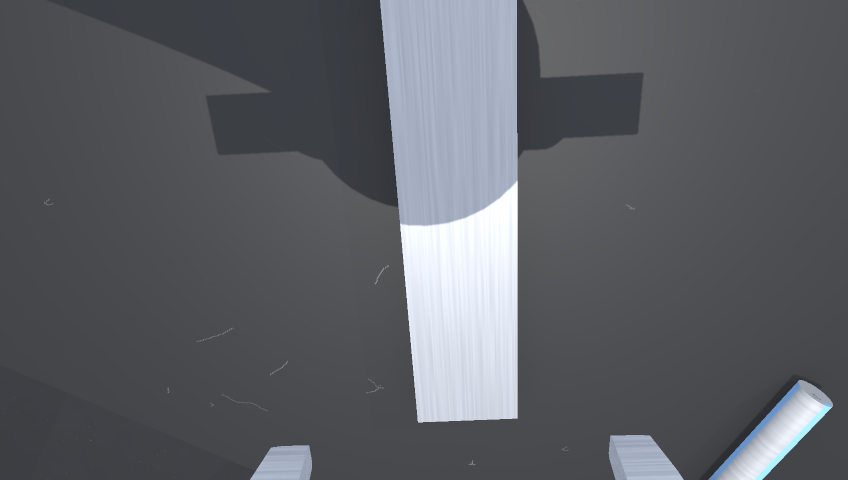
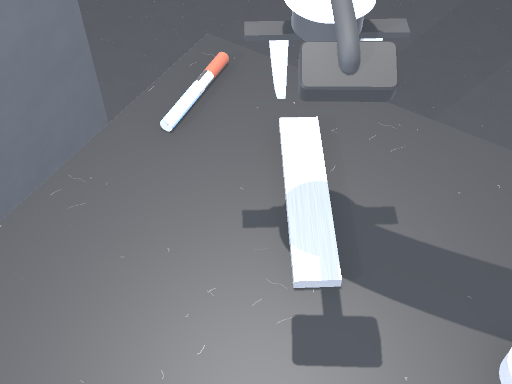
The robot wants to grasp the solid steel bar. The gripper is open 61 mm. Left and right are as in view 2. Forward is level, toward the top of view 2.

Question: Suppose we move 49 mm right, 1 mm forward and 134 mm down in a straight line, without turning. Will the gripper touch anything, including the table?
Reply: Yes.
